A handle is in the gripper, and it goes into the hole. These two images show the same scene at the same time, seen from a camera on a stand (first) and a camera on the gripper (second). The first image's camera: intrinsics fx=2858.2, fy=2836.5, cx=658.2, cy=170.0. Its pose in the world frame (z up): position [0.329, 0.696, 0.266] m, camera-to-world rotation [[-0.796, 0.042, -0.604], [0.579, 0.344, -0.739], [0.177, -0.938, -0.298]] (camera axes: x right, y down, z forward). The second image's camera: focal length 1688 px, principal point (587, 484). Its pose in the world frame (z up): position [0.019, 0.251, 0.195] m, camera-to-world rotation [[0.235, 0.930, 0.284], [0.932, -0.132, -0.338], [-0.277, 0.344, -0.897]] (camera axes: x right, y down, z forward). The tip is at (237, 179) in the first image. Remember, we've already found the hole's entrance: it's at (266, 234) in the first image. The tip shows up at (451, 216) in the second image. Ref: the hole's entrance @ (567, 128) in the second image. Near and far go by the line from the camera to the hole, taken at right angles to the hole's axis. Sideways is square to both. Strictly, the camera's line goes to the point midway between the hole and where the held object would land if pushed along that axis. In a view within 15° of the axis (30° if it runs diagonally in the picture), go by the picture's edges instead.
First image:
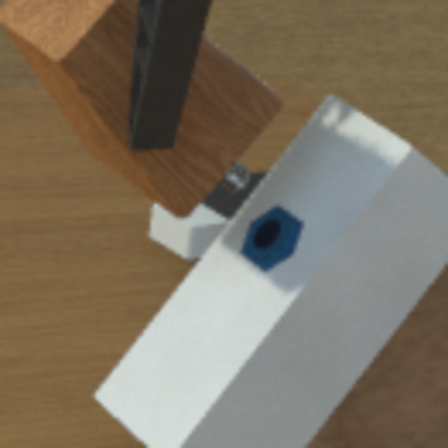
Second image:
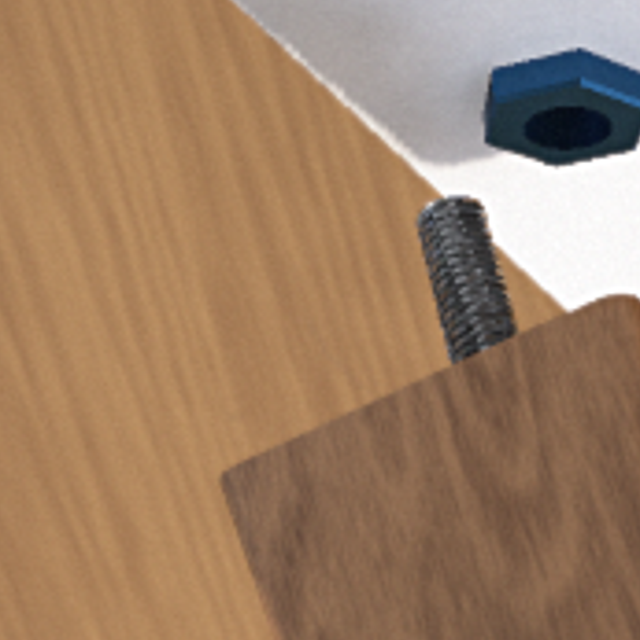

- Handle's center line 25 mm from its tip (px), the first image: (183, 123)
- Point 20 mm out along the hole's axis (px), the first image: (204, 187)
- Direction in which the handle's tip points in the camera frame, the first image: [0.32, 0.47, 0.82]
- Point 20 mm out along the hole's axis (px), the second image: (575, 351)
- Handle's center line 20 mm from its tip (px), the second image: (504, 424)
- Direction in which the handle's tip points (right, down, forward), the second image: [-0.24, -0.86, 0.44]
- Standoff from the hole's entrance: 8.7 mm
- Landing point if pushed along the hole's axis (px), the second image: (449, 119)
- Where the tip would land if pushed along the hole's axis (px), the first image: (264, 200)
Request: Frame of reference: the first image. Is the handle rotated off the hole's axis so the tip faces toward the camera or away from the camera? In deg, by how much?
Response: 15° away
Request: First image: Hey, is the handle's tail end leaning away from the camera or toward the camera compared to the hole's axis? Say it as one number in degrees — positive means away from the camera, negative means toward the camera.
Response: -15
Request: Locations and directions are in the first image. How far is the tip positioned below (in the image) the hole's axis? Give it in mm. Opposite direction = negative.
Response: -5.5
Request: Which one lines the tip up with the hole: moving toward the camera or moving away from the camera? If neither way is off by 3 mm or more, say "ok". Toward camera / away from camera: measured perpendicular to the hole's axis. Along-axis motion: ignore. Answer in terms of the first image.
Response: Toward
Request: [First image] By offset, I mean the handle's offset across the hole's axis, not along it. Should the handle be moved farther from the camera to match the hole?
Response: No
